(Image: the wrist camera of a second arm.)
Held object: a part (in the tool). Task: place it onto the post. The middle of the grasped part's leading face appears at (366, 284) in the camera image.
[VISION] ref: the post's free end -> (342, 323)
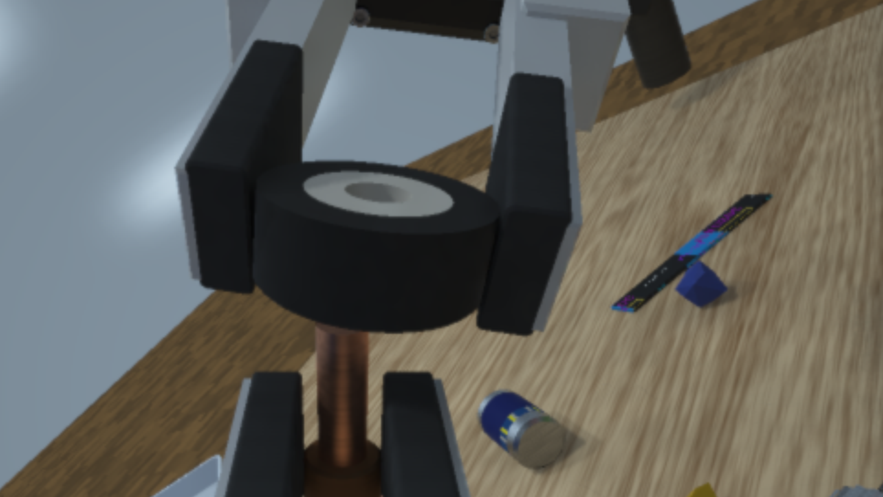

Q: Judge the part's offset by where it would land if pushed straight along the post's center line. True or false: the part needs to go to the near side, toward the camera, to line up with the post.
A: False

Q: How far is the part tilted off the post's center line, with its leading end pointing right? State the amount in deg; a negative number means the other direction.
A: -6

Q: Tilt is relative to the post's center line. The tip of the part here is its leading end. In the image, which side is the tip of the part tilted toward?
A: Left

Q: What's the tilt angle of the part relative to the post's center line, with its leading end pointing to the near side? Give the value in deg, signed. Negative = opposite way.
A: -1

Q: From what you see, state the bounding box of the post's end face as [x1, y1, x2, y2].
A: [315, 312, 369, 334]

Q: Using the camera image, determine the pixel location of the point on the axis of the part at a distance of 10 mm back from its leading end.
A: (375, 219)

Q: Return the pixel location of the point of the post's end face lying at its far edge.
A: (343, 312)

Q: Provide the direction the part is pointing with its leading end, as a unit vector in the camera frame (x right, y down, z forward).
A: [-0.10, 0.85, 0.52]

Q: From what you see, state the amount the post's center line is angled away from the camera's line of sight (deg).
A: 66°

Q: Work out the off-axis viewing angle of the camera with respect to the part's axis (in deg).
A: 68°

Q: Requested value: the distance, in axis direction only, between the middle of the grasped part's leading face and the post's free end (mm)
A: 7.8 mm

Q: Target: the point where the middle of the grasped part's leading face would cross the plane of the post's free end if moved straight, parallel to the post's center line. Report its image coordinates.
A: (366, 331)

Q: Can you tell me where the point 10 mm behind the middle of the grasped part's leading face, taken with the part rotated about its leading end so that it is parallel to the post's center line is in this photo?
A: (368, 218)
